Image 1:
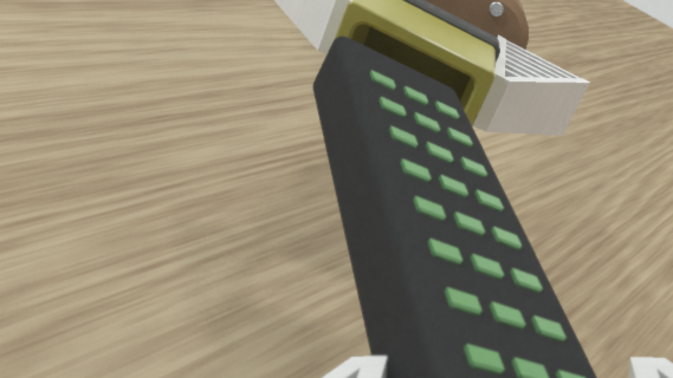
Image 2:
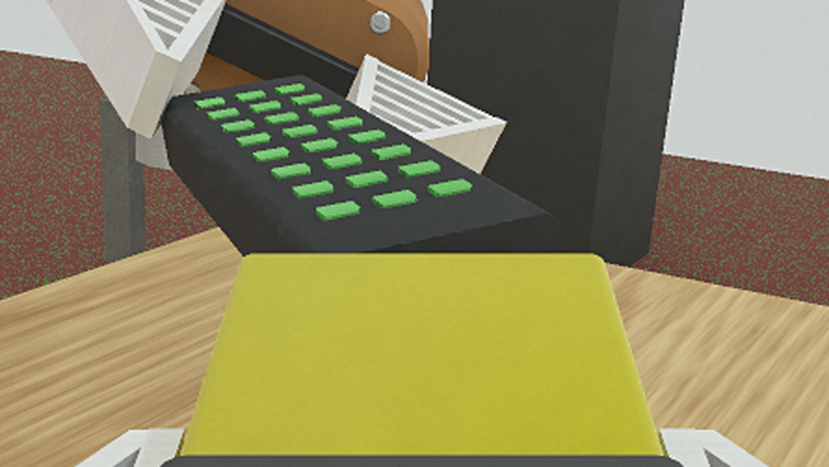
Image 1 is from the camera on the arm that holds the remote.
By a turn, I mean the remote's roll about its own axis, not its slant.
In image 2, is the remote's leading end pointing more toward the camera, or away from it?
toward
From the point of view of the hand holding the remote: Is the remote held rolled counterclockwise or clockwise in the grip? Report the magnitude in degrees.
clockwise, 33 deg
